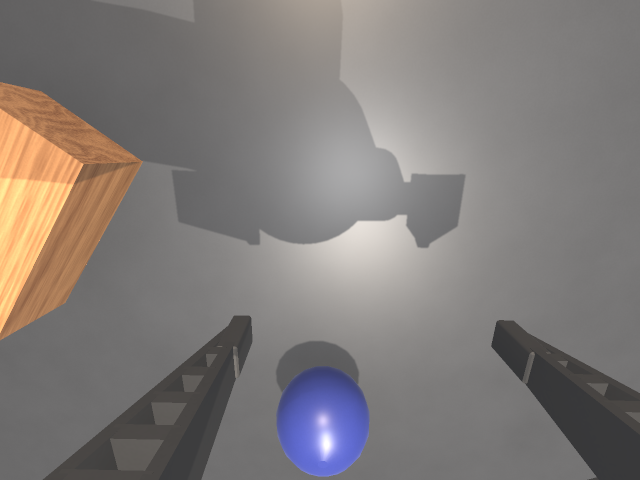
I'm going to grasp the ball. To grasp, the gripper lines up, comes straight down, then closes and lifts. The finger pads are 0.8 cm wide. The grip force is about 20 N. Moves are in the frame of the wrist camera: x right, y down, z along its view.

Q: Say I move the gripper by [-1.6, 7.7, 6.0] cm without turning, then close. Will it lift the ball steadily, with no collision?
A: Yes

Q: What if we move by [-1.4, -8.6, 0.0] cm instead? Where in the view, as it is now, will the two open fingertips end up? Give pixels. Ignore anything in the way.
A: [212, 85] and [453, 88]

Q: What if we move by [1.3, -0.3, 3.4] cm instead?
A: [295, 299] and [476, 303]
